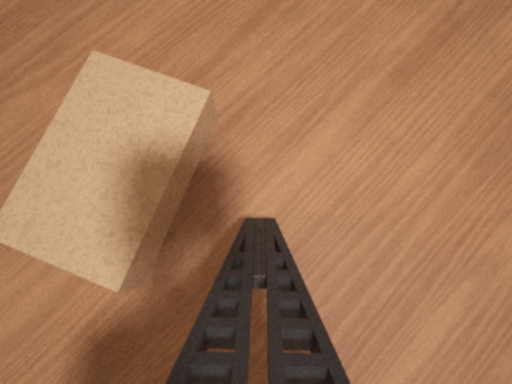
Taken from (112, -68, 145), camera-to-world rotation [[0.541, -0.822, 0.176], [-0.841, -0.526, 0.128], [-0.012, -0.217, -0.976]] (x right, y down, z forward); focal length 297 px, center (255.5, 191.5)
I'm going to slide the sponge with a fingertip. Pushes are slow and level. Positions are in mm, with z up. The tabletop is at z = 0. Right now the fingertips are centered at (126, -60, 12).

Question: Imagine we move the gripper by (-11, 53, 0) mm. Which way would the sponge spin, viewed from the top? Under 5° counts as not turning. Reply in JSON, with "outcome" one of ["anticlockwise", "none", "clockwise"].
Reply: {"outcome": "none"}
